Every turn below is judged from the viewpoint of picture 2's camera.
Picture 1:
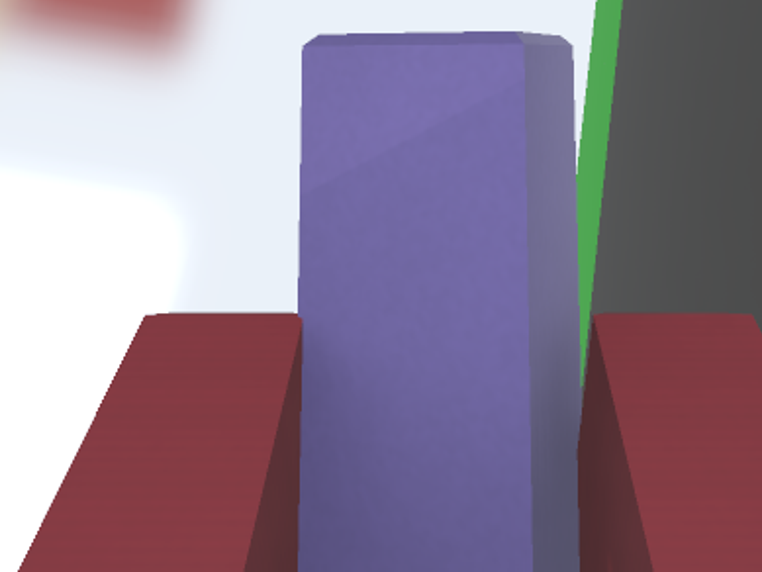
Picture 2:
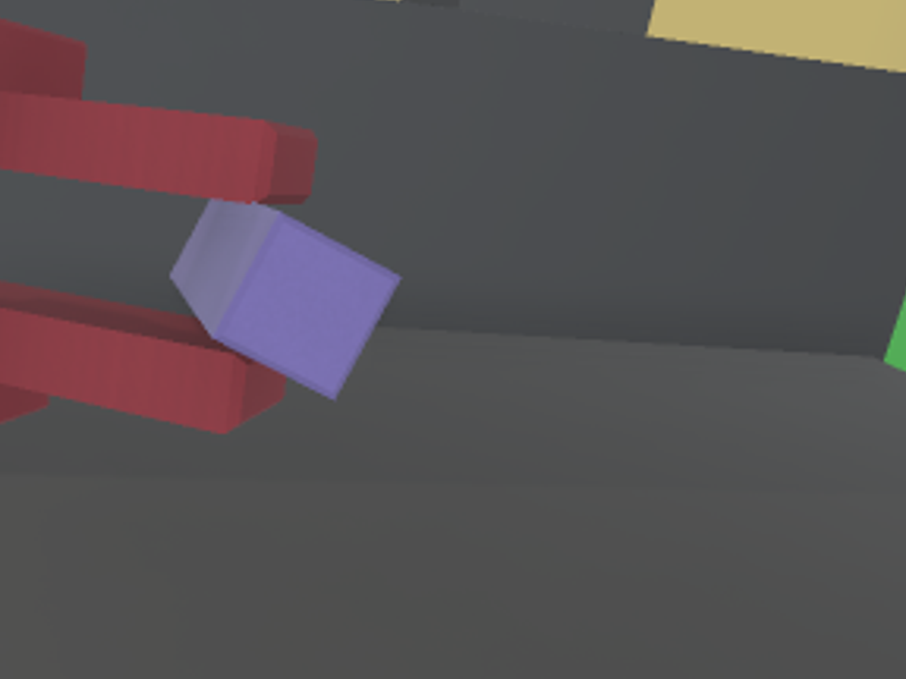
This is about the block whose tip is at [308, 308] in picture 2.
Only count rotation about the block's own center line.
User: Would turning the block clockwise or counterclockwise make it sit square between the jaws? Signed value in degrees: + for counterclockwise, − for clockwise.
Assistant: 21

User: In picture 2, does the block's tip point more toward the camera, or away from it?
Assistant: Toward

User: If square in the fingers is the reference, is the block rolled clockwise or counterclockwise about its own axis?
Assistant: Clockwise
